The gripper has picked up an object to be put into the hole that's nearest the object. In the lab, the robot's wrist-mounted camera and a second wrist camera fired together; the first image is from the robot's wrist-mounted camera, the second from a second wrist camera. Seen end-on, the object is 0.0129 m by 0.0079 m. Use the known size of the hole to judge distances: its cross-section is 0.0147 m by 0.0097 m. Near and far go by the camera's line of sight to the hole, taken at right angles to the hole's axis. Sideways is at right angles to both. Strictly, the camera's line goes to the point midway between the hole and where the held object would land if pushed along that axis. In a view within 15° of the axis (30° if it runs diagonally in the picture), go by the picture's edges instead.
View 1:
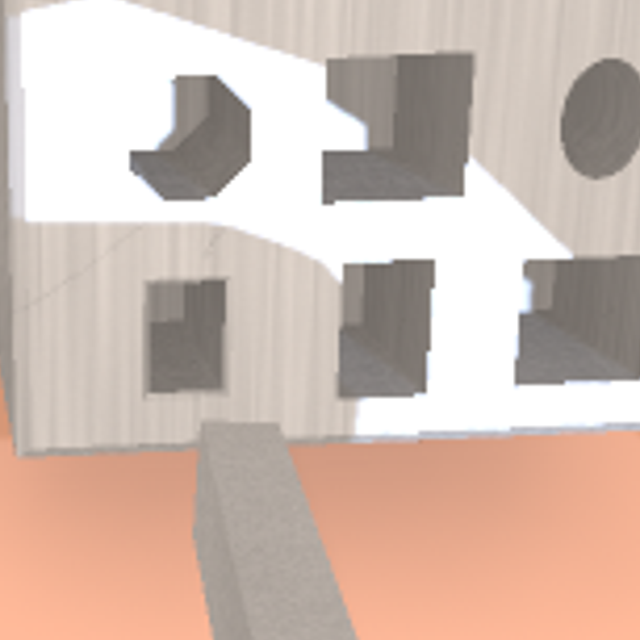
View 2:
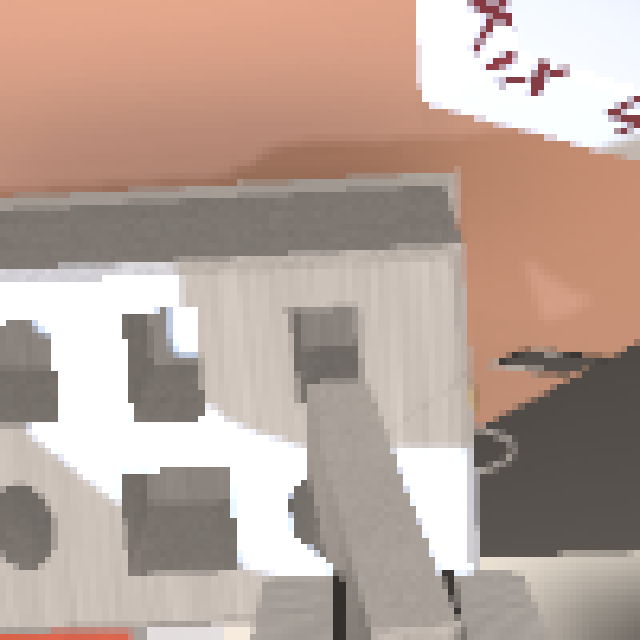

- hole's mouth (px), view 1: (187, 339)
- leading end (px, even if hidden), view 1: (234, 477)
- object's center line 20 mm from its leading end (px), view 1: (256, 558)
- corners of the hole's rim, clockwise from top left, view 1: (149, 285), (226, 281), (224, 391), (148, 395)
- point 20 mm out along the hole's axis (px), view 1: (215, 390)
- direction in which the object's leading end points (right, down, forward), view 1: [0.08, -0.35, 0.93]
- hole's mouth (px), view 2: (326, 356)
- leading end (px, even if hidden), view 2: (337, 427)
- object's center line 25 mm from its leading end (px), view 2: (356, 493)
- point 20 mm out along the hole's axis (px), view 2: (325, 395)
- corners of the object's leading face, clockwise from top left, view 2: (310, 386), (361, 384), (363, 467), (313, 470)
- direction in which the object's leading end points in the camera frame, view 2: [-0.18, -0.15, 0.97]
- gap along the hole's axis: 41.2 mm
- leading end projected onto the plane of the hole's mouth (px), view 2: (337, 342)
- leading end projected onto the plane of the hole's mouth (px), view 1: (172, 355)
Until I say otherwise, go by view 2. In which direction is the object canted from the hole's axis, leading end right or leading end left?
left
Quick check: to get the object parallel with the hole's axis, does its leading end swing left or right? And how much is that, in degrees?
5° right
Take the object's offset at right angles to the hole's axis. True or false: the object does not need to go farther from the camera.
False
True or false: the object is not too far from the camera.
True
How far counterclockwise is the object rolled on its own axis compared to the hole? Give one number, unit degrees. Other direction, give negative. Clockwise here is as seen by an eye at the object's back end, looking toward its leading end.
-3
